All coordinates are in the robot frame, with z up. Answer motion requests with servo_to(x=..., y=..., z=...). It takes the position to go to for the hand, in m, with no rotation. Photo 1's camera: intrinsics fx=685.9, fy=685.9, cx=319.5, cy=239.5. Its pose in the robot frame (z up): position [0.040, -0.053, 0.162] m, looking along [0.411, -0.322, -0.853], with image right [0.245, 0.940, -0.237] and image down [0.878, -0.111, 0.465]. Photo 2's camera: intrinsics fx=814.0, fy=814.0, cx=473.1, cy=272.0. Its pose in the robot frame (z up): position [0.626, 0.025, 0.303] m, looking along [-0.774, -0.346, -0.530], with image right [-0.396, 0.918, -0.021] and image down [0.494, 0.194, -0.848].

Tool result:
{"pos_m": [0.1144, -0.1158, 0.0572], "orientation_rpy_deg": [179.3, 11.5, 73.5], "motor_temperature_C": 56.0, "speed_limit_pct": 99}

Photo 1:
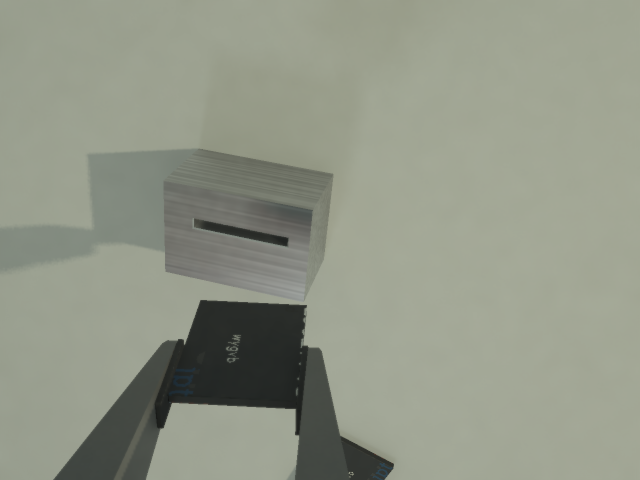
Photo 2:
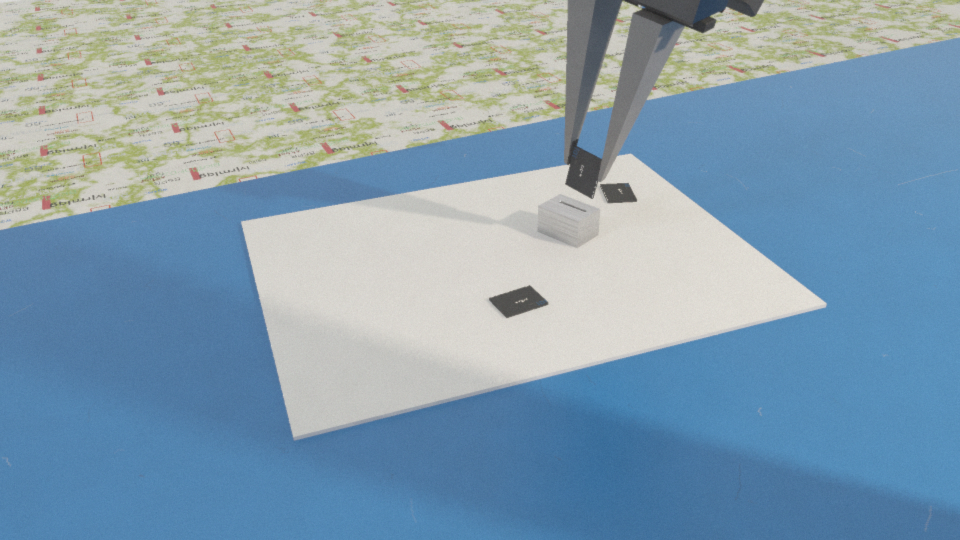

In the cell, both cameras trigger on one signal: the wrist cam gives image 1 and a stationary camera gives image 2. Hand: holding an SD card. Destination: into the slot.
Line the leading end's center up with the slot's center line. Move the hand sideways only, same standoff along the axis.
servo_to(x=0.1043, y=-0.1228, z=0.0572)

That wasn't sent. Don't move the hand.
servo_to(x=0.1144, y=-0.1158, z=0.0572)
